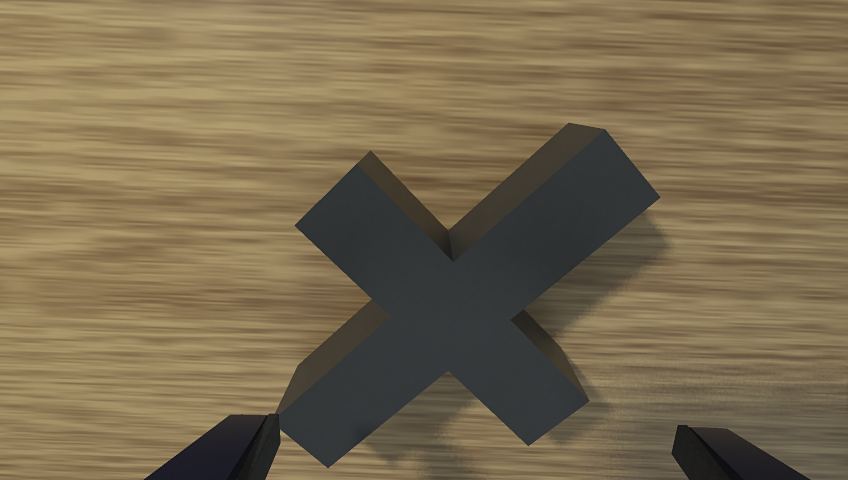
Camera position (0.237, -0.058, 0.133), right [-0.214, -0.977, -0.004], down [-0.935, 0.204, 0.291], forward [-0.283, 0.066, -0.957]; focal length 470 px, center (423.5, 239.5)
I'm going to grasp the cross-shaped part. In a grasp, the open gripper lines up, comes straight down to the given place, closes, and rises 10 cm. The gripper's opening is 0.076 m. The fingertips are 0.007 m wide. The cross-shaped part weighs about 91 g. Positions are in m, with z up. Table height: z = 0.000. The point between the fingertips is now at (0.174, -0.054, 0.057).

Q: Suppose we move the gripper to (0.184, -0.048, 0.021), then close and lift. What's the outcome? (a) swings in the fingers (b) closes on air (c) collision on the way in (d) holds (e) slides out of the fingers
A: d

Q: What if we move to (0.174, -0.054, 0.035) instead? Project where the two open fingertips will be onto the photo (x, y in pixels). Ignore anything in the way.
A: (308, 363) and (625, 372)
